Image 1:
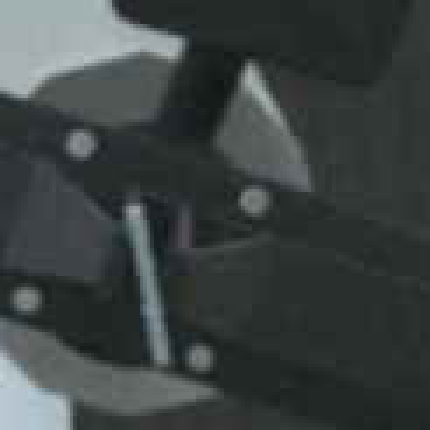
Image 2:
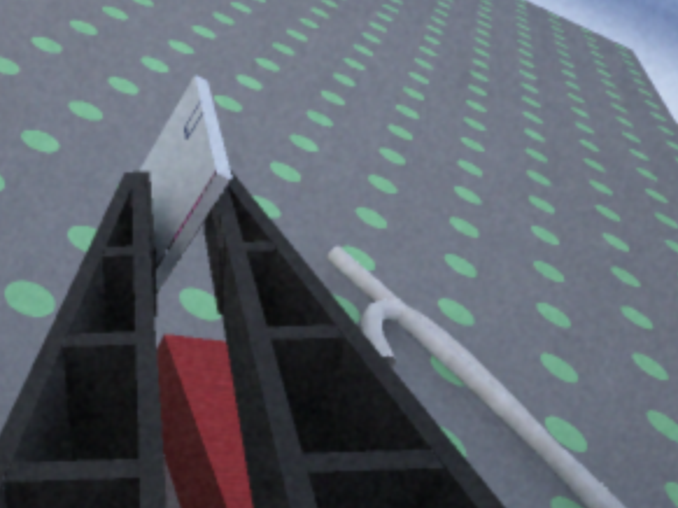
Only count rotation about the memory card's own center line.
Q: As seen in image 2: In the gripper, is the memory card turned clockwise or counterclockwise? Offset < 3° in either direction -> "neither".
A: clockwise
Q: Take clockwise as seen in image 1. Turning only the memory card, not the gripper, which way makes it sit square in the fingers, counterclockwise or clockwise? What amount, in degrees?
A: 29° clockwise
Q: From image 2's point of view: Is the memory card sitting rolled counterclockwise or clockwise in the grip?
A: clockwise
